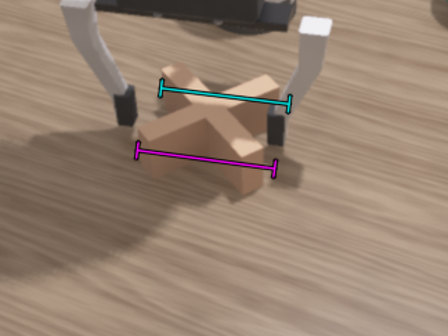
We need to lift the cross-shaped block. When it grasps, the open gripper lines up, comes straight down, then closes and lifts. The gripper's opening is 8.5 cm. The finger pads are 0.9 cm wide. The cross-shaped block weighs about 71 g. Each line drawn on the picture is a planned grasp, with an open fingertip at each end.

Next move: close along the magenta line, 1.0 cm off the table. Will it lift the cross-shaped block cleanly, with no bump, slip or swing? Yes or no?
Yes
